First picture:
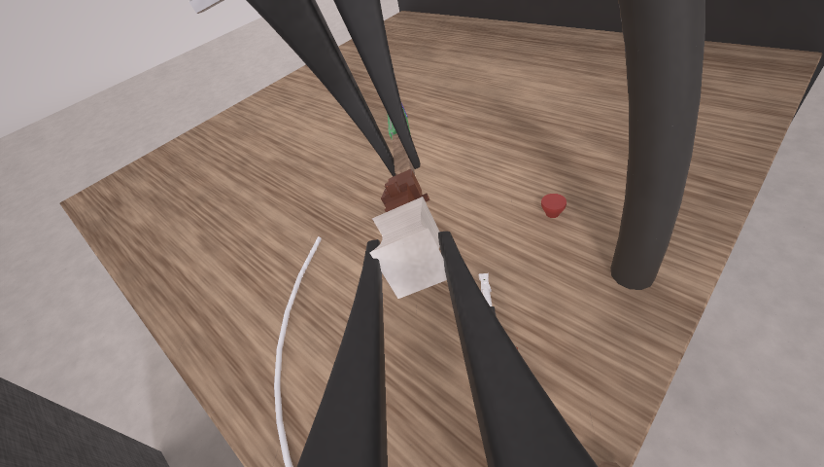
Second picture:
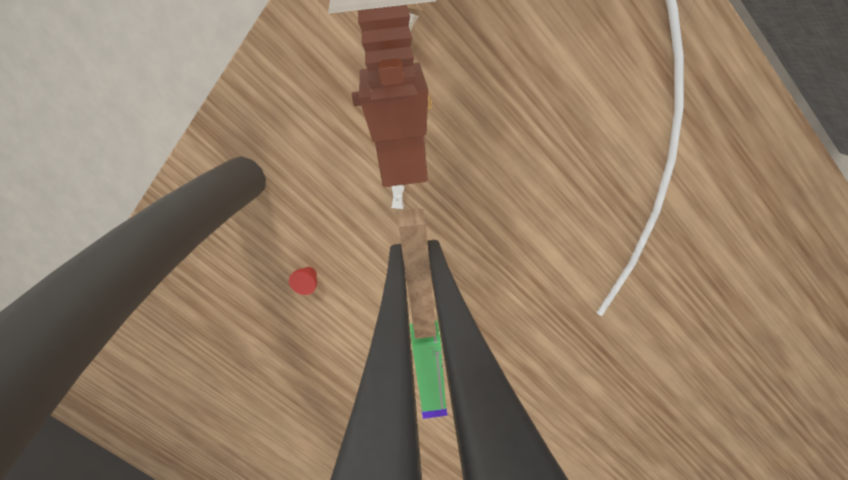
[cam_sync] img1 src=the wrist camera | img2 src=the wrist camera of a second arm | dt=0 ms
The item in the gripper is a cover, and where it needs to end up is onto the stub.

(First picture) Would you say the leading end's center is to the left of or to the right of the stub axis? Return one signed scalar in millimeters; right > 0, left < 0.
-0.9
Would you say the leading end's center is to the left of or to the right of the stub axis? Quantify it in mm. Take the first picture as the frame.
Left, 0.9 mm
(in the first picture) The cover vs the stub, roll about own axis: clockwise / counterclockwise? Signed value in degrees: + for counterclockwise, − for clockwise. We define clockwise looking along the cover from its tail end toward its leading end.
1
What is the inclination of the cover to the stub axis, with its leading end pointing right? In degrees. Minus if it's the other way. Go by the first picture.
1
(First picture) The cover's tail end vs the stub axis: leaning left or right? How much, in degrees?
Left, 1°
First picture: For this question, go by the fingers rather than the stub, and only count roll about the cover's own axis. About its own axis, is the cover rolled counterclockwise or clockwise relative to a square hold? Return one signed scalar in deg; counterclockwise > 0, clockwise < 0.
19
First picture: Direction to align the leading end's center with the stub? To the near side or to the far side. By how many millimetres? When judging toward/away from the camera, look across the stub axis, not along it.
Far side, 5.2 mm
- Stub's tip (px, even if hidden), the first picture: (405, 177)
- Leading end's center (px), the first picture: (404, 184)
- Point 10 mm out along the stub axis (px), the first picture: (406, 185)
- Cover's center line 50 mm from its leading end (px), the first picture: (409, 231)
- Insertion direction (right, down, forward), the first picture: [-0.07, -0.56, 0.83]
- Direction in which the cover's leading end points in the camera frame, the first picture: [-0.05, -0.51, 0.86]
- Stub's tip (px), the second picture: (410, 213)
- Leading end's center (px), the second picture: (403, 173)
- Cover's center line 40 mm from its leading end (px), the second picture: (386, 38)
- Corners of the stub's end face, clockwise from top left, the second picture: (402, 210), (417, 208), (419, 216), (403, 218)
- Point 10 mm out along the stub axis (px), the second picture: (407, 189)
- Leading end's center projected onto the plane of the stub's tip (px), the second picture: (409, 221)
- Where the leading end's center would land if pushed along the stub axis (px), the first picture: (403, 169)
